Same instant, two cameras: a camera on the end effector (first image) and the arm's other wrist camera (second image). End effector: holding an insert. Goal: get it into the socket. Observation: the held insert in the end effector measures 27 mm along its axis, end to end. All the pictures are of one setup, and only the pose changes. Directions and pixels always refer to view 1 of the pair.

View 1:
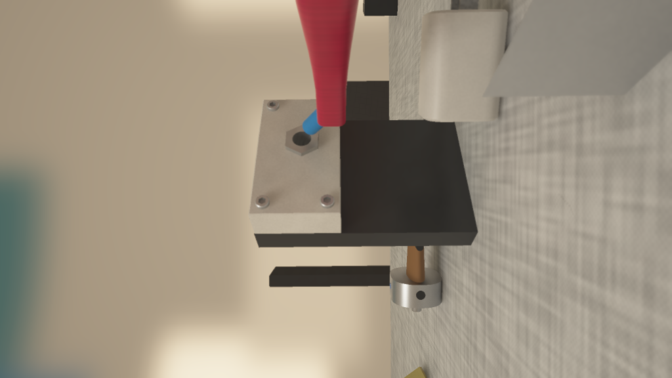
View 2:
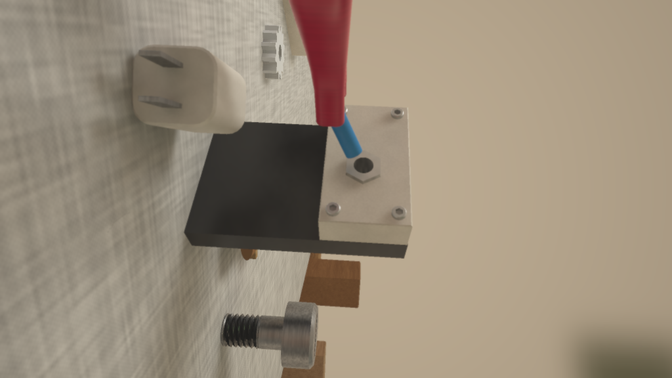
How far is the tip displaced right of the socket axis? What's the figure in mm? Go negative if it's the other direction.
4.3

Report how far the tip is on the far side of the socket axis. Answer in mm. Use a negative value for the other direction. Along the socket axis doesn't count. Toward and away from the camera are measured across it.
-0.6
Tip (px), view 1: (310, 126)

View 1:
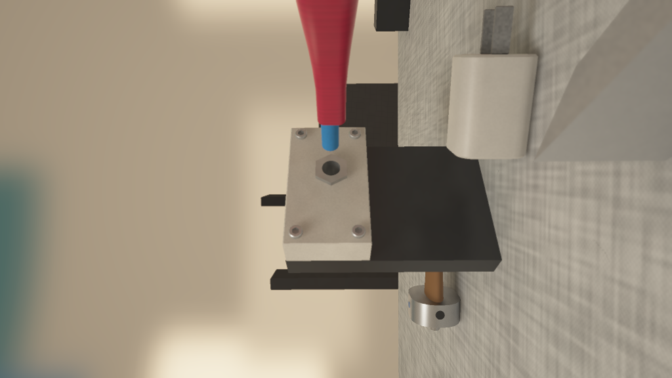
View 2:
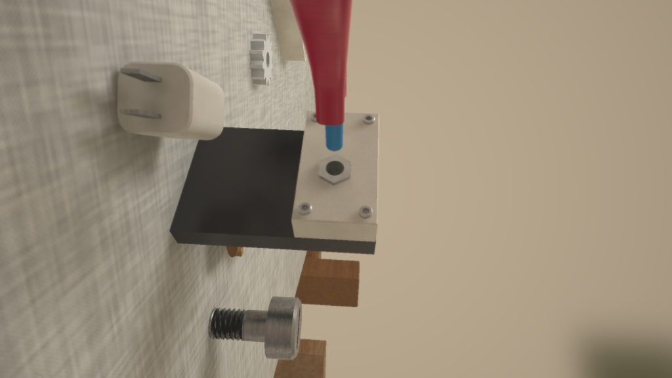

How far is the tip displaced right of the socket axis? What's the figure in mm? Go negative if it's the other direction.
0.0

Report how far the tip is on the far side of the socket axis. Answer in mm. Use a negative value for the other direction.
0.0
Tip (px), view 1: (330, 144)

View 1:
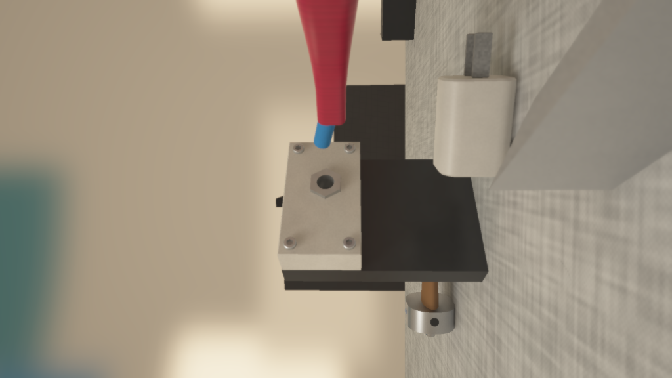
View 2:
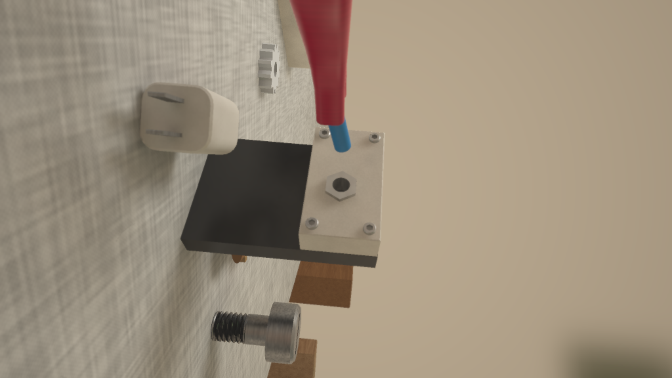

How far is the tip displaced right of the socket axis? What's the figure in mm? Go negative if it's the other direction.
0.2

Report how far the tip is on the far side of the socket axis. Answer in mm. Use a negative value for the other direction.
0.3
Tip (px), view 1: (322, 141)

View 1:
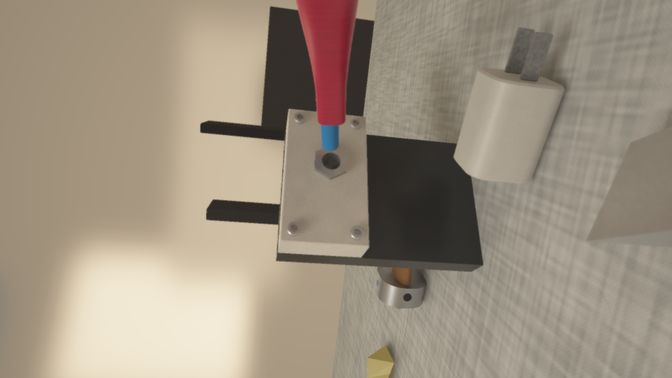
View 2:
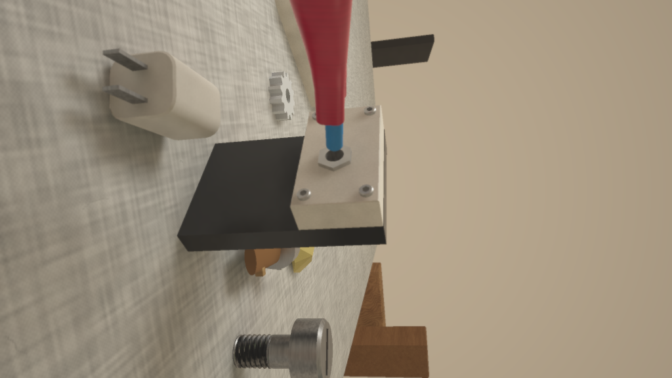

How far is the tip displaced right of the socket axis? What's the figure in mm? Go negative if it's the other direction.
-2.6

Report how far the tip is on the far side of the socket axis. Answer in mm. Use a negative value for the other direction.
2.6
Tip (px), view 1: (330, 144)

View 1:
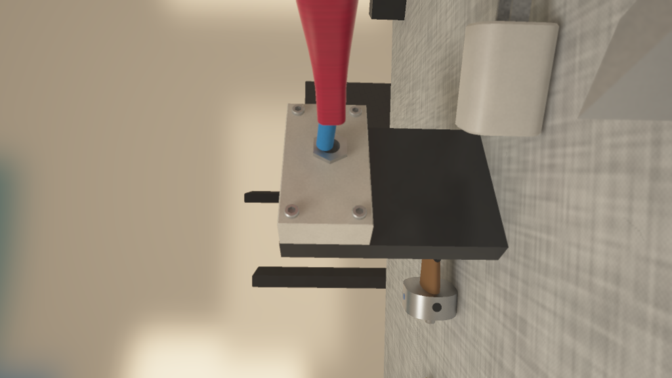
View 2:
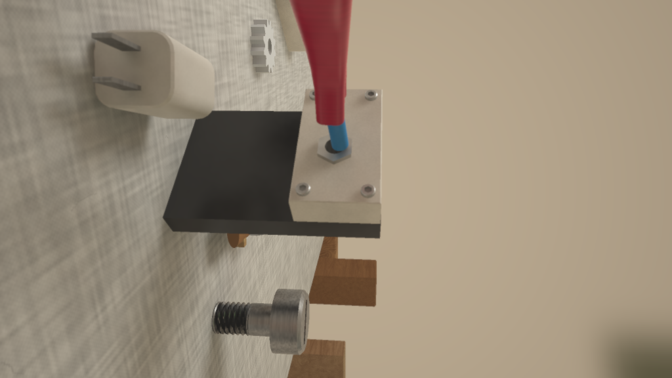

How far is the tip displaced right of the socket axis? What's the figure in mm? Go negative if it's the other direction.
-2.4

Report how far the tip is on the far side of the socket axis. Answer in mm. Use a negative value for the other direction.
-0.2
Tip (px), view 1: (324, 144)
